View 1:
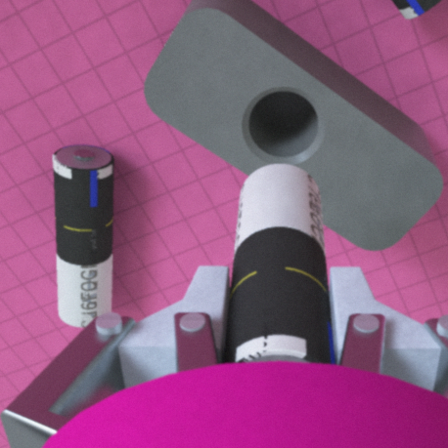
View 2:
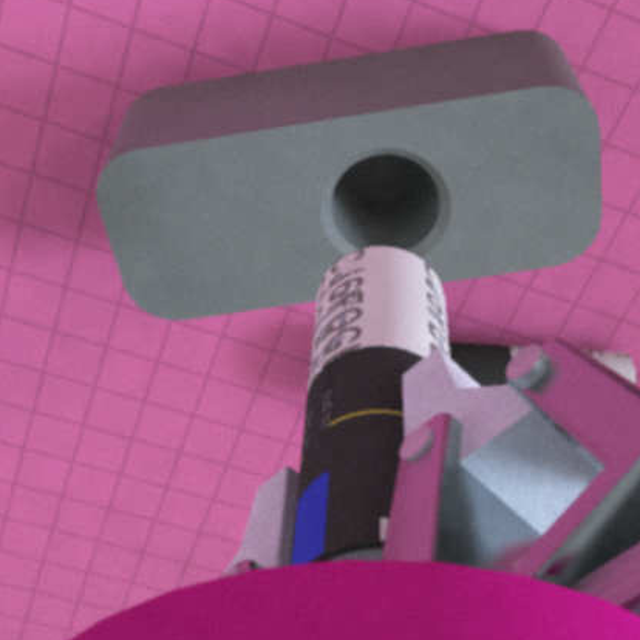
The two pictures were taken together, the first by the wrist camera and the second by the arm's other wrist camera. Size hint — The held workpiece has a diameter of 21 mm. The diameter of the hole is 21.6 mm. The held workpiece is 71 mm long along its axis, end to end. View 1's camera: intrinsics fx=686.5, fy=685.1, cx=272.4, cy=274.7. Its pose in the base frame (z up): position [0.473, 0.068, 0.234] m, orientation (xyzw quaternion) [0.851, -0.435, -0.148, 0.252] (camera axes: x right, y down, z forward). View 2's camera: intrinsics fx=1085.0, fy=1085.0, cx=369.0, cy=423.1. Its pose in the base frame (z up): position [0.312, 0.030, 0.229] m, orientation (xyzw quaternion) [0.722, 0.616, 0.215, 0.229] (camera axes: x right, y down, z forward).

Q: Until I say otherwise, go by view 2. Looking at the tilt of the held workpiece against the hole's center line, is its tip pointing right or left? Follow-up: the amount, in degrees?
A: 2 deg right

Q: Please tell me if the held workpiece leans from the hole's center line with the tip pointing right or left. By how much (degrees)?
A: 2 deg right

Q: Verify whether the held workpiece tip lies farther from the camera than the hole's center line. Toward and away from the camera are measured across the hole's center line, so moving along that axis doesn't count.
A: No

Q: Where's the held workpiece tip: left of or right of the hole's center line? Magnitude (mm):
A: 2.3 mm left

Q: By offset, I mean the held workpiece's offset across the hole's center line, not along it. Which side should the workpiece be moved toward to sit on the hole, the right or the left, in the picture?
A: right
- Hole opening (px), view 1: [283, 127]
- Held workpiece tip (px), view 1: [280, 199]
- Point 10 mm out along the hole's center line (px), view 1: [282, 140]
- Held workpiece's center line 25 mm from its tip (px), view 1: [279, 253]
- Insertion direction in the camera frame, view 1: [0.03, -0.56, 0.83]
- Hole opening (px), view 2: [385, 210]
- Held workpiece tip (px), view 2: [380, 302]
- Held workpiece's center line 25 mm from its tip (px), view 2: [380, 387]
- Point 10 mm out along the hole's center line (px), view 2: [387, 233]
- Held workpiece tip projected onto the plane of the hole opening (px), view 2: [373, 198]
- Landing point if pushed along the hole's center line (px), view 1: [283, 138]

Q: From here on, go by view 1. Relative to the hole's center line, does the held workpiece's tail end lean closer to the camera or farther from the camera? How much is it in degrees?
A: 2 deg farther

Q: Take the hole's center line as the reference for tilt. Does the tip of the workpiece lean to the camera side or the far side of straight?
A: It leans to the camera side, by 2°.
